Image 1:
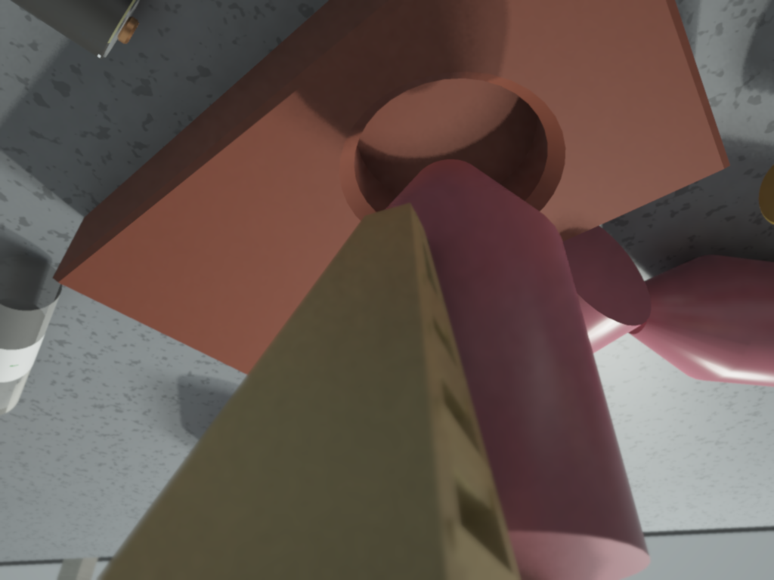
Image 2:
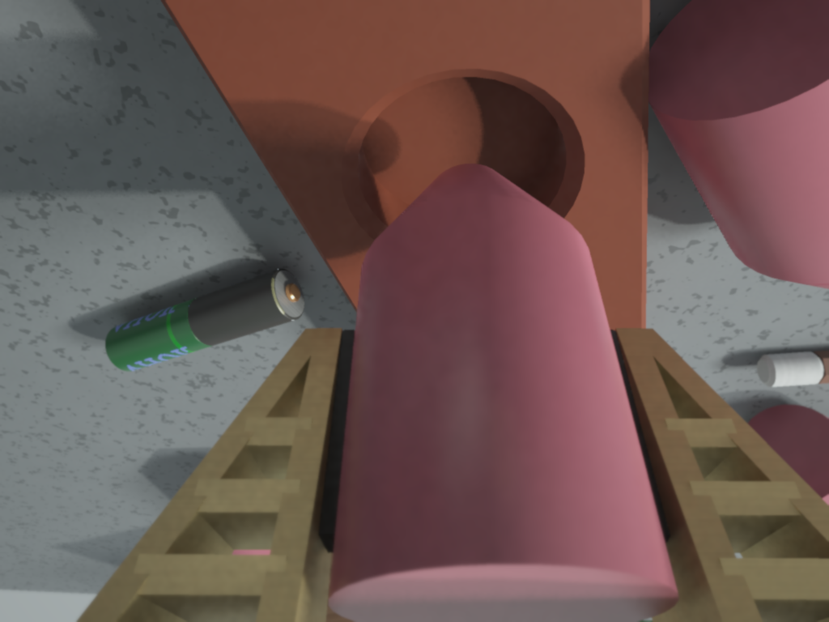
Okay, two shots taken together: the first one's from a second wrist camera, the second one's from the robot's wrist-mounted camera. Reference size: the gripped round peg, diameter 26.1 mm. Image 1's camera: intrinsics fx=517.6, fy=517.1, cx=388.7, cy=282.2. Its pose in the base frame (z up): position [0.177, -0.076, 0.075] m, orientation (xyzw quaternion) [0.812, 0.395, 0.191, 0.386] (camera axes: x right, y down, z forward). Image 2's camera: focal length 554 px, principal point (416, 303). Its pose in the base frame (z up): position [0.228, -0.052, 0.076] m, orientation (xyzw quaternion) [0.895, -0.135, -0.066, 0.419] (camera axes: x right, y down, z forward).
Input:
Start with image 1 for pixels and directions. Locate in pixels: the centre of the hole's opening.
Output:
(450, 176)
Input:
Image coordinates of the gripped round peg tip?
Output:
(448, 187)
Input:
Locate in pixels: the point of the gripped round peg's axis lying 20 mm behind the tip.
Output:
(458, 299)
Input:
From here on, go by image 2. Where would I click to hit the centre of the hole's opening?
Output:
(461, 184)
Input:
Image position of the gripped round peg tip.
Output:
(467, 194)
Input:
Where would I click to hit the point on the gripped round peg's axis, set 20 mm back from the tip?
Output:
(476, 314)
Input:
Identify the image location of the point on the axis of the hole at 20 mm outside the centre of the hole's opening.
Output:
(470, 300)
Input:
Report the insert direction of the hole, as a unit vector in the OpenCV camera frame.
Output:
[0.00, -0.77, 0.64]
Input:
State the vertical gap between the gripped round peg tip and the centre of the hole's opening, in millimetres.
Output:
1.2
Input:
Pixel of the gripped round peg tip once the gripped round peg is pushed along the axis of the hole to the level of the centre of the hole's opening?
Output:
(467, 188)
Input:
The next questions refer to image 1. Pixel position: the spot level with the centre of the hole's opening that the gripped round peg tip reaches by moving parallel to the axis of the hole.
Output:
(447, 182)
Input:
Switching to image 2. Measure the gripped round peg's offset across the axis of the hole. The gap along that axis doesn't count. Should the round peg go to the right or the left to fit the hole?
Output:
It should go to the left.
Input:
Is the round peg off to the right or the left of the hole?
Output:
It's off to the right.
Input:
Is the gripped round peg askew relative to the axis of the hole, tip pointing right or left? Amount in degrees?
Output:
0 degrees
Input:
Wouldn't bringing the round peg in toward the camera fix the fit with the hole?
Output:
Yes
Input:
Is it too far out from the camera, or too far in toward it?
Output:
Too far out from the camera, 0.8 mm.
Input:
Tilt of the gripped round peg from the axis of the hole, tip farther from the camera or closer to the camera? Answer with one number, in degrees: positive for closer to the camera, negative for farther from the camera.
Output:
1
